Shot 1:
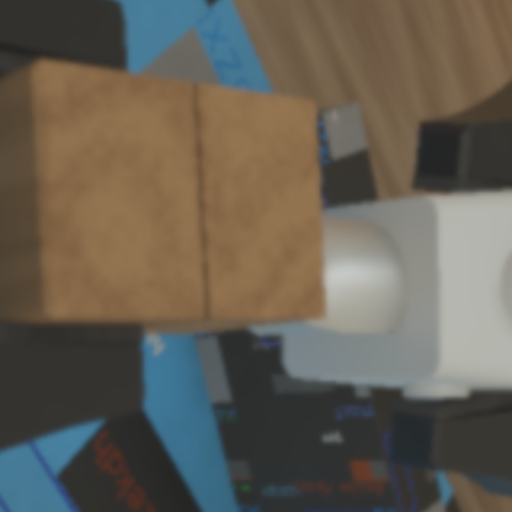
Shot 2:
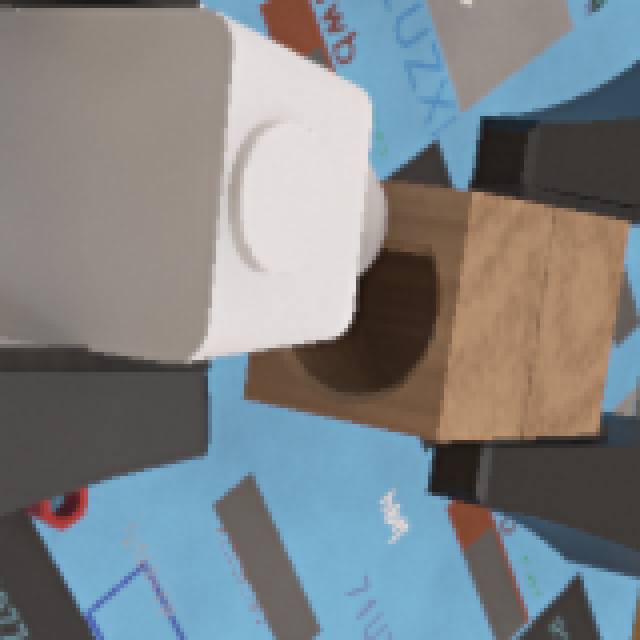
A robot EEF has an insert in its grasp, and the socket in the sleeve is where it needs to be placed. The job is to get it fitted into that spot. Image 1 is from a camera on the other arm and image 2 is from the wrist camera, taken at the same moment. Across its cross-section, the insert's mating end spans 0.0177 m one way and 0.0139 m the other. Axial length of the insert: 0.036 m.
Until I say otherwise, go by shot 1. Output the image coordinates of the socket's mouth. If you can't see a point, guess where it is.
(251, 223)

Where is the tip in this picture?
(264, 290)

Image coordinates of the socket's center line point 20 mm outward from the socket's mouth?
(377, 231)

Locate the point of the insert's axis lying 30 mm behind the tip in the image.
(440, 293)

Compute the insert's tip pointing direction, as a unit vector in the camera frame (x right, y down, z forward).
[-0.73, 0.03, -0.68]

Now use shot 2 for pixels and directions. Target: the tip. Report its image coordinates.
(331, 219)

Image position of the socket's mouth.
(352, 300)

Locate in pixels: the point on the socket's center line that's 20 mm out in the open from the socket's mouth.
(218, 289)

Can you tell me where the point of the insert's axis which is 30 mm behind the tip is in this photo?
(110, 186)

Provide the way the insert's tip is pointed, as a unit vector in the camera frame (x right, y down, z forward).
[0.55, -0.02, 0.84]

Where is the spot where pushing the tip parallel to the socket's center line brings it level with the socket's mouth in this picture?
(348, 221)

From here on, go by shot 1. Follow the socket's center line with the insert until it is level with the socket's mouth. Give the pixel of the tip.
(245, 289)

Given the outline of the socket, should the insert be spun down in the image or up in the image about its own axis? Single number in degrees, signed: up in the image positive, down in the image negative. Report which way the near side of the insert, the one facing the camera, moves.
3

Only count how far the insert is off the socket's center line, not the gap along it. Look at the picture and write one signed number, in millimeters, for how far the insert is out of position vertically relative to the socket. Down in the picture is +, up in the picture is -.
+7.4 mm

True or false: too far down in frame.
True

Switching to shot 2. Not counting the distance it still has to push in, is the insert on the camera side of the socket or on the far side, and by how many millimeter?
On the far side, 1.4 mm.

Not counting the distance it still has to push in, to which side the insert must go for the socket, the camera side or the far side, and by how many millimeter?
To the camera side, 1.4 mm.

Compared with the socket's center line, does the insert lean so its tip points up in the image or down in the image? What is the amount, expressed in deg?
0 degrees
